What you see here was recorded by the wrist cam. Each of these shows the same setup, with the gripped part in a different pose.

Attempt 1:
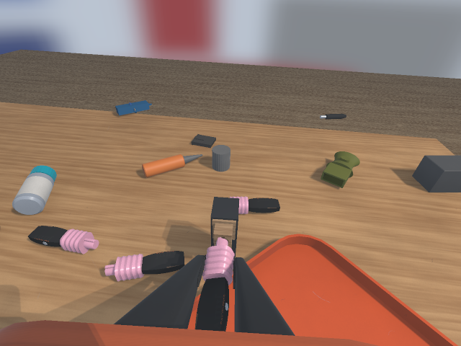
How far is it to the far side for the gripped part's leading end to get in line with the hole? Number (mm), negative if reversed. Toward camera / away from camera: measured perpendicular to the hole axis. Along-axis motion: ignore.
2.1

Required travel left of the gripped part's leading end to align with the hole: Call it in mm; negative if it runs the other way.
-0.3

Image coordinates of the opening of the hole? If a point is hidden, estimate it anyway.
(222, 241)

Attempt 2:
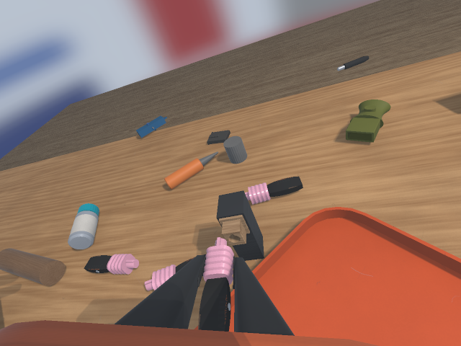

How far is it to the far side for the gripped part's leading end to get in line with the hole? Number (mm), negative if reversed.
-2.8

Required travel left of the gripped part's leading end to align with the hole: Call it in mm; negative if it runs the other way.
-8.3

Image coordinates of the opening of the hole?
(234, 239)

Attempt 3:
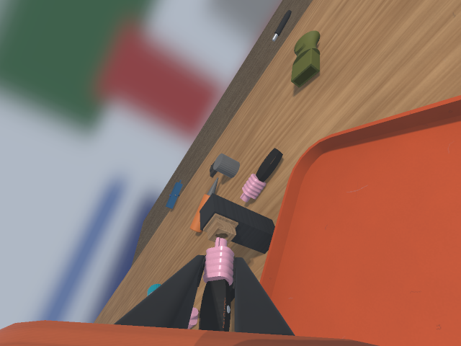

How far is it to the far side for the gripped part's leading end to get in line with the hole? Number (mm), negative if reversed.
-1.0

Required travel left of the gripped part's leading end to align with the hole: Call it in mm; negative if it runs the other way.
-1.0

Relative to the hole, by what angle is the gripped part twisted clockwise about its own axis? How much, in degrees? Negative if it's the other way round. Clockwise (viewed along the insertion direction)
32

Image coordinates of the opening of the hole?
(222, 237)

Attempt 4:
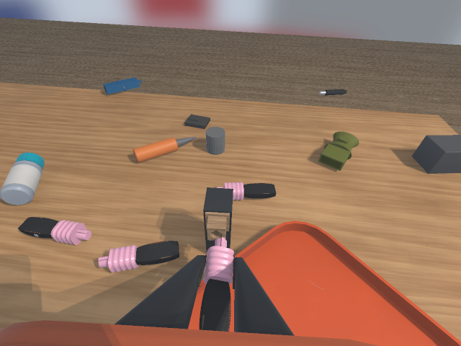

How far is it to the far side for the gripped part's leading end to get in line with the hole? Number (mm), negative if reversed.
-3.0

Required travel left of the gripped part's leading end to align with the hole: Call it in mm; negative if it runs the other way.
3.5

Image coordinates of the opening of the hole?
(216, 234)

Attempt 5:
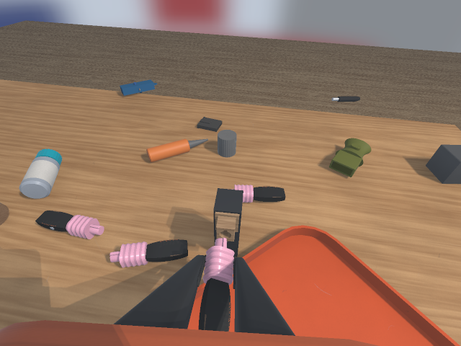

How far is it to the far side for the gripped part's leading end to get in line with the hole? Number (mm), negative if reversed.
-1.3

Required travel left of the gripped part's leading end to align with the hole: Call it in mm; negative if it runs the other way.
-2.1

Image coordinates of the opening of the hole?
(225, 234)

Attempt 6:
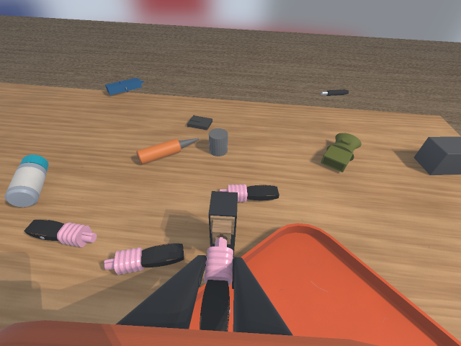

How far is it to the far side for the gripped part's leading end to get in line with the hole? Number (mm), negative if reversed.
0.0

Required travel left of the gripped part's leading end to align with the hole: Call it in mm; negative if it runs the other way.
0.0

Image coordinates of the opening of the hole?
(221, 238)

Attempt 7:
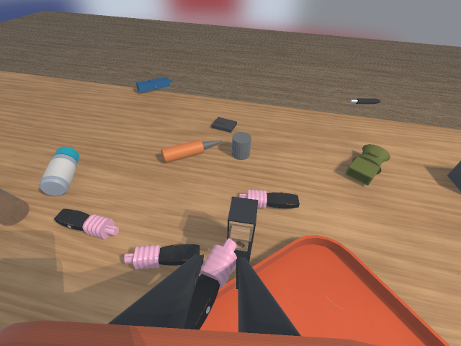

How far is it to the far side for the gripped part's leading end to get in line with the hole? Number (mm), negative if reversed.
3.2

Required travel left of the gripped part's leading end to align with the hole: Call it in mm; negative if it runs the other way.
-4.8

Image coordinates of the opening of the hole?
(238, 244)
